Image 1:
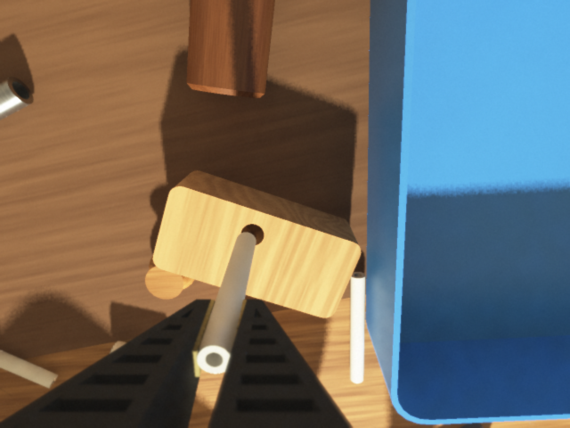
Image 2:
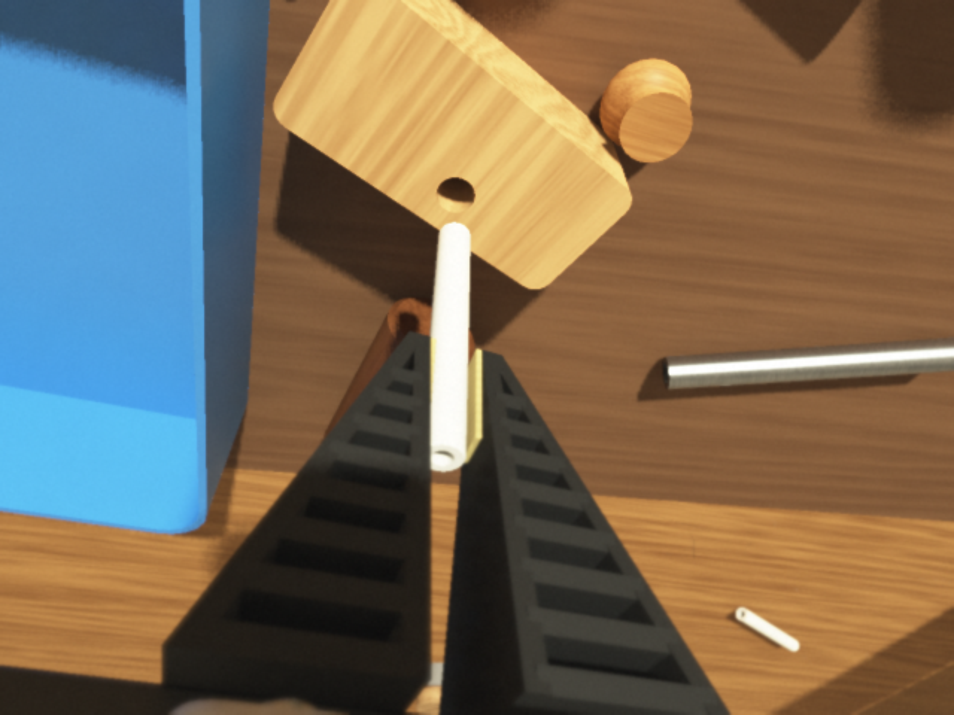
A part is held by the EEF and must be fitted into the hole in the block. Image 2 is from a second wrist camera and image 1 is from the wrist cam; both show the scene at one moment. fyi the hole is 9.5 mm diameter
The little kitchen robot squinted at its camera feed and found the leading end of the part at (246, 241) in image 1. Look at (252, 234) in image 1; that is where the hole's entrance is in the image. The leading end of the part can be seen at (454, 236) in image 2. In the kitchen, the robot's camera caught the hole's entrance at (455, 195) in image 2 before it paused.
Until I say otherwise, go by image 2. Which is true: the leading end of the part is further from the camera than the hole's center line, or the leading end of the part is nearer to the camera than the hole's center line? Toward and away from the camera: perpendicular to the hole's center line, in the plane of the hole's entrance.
further
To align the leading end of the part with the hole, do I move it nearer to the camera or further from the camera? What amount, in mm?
nearer, 3.0 mm
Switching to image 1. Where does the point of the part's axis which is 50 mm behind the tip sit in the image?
(224, 320)
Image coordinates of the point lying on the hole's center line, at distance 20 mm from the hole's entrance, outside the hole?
(247, 255)
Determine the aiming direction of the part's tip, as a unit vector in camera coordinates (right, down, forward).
[0.00, -0.32, 0.95]
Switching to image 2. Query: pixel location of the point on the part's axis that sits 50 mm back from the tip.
(445, 394)
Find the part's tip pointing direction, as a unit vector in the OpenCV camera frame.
[0.00, -0.69, 0.73]
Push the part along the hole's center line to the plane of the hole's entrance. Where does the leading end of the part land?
(456, 206)
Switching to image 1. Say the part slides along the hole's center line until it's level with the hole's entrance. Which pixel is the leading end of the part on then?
(249, 228)
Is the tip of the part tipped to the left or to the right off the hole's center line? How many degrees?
0.0 deg
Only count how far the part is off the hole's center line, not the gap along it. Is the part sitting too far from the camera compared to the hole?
No
